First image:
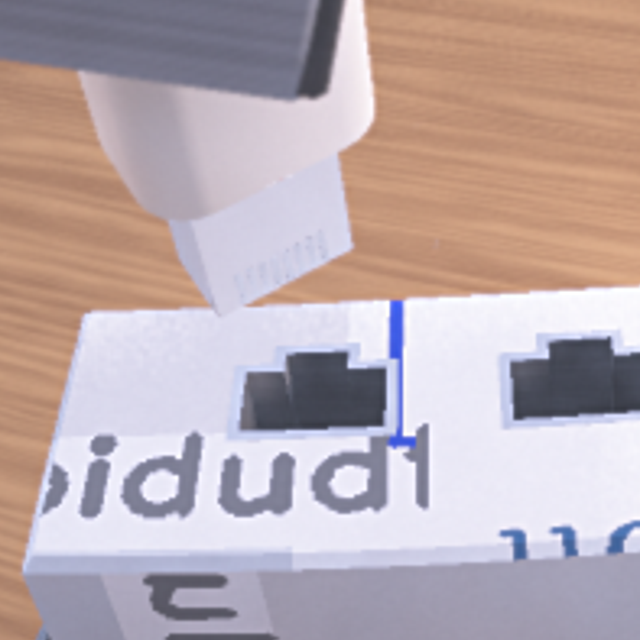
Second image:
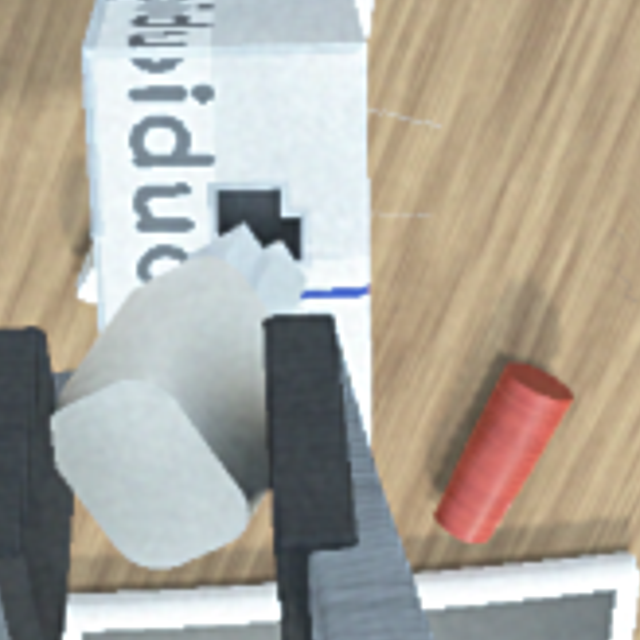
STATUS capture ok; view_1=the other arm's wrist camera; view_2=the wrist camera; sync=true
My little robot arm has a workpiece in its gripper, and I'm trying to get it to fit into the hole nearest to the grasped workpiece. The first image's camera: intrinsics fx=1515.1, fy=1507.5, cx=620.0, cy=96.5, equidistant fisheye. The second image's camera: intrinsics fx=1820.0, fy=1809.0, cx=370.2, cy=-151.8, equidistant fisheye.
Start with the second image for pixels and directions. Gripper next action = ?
Tilt the workpiece's tail end 13° to the right, pivoting on its leading end. Twist it 32° clockwise, as seen from its tail end. Move the workpiece 1.7 mm away from the viewer. Then guide it straight in.

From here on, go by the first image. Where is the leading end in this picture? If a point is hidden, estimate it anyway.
[266, 256]

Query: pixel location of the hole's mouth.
[313, 399]

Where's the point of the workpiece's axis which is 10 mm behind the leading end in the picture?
[246, 171]

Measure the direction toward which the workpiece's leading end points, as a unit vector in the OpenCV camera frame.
[-0.04, 0.69, 0.72]

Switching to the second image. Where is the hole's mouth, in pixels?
[250, 240]

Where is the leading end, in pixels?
[250, 282]

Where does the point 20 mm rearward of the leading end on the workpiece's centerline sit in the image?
[203, 370]

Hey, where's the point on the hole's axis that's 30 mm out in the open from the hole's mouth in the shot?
[252, 360]

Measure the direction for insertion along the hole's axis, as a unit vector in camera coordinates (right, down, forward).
[-0.07, -0.18, 0.98]

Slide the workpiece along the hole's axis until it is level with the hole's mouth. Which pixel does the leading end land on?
[249, 226]

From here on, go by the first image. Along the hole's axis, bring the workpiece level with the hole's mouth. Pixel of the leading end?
[293, 400]
